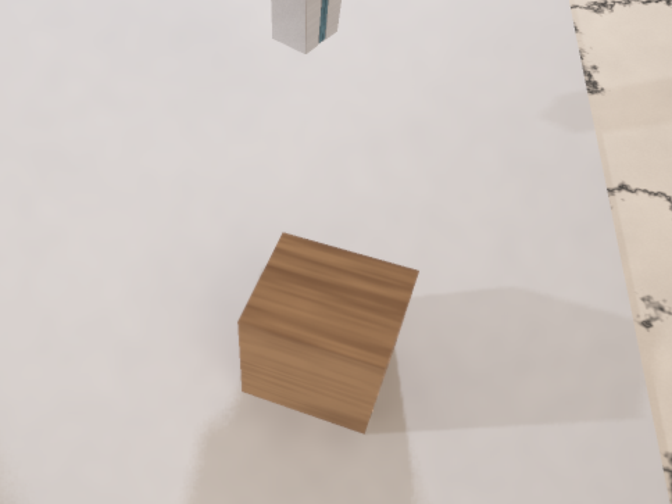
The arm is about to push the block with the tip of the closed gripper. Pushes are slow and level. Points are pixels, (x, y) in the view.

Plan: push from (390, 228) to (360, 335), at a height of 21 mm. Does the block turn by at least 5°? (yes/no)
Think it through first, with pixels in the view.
In the view, it goes mostly down.
The center of mass is at (324, 335).
The push's line passes right of the center of mass.
Pushing down, right of the center of mass, turns it clockwise.
Answer: yes
